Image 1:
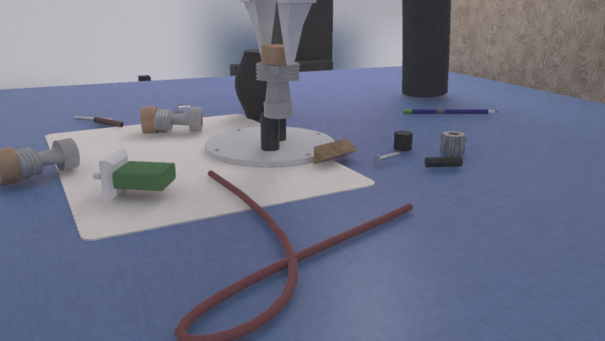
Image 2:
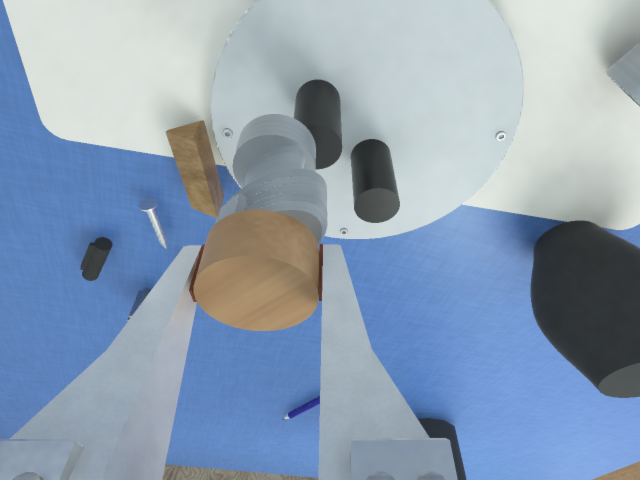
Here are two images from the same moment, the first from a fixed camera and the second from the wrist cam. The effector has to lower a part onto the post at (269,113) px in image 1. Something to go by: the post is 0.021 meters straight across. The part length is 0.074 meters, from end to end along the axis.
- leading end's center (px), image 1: (278, 115)
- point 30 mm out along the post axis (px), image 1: (269, 86)
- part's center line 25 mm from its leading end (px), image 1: (278, 92)
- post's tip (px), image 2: (316, 148)
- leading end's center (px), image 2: (277, 148)
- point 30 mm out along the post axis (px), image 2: (314, 195)
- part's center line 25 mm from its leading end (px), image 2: (272, 187)
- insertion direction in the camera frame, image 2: [0.00, -0.70, 0.71]
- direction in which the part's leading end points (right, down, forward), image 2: [-0.01, -0.70, 0.71]
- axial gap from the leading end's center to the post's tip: 0.3 mm
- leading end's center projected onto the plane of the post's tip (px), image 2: (277, 148)
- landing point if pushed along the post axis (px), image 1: (278, 116)
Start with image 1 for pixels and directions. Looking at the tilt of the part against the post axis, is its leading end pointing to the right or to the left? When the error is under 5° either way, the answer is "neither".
neither
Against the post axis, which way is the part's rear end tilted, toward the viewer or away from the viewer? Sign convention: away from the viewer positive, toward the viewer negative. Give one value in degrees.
1
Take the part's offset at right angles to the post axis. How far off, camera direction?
12.5 mm too close to the camera.
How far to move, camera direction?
12.5 mm away from the camera.
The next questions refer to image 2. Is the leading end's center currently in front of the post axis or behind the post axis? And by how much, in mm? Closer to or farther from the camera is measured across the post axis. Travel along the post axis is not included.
2.2 mm behind
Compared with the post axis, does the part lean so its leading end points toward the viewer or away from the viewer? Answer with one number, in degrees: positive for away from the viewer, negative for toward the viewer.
0
